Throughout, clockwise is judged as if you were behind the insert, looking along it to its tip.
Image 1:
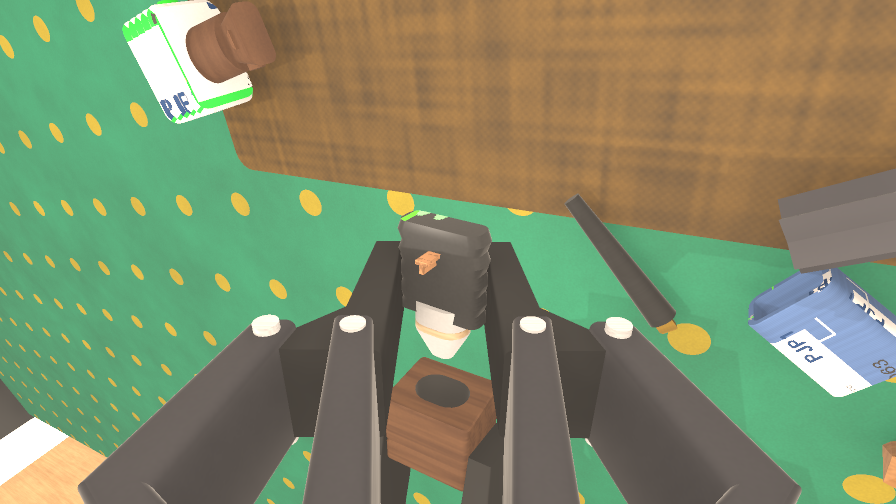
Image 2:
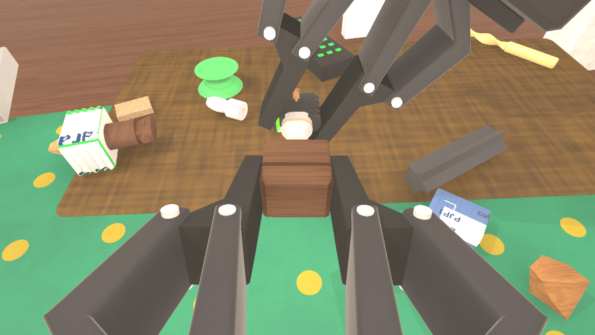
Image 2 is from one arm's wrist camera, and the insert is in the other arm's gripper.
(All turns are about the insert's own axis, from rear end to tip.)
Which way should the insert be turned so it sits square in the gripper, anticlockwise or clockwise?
Anticlockwise

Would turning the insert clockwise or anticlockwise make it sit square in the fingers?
Anticlockwise
